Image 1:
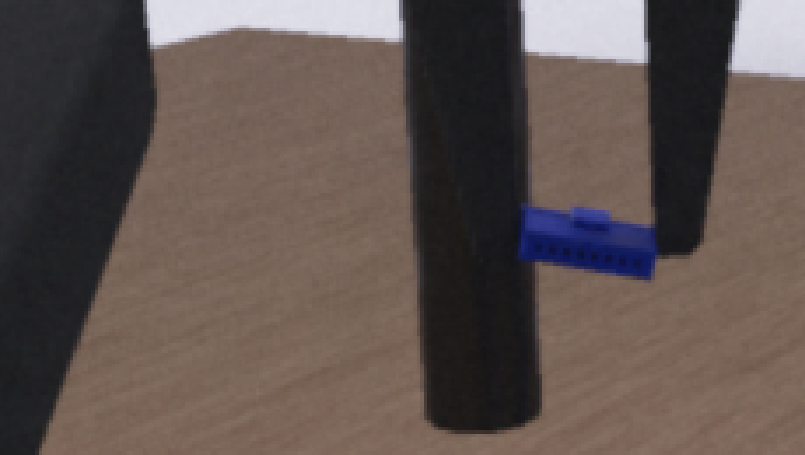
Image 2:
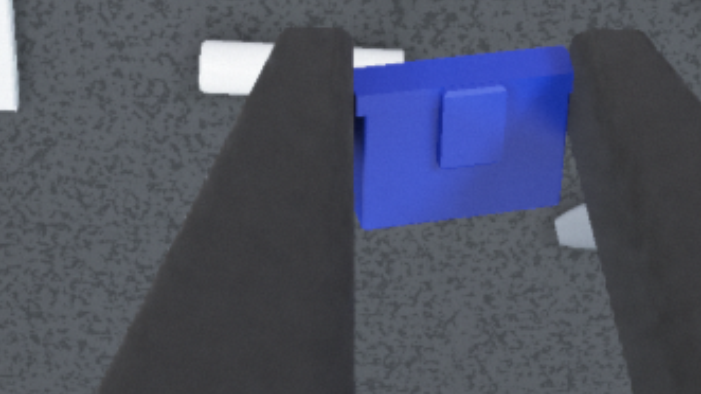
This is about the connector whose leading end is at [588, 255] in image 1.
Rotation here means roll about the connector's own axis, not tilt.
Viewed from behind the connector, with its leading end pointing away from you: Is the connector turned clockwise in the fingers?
No
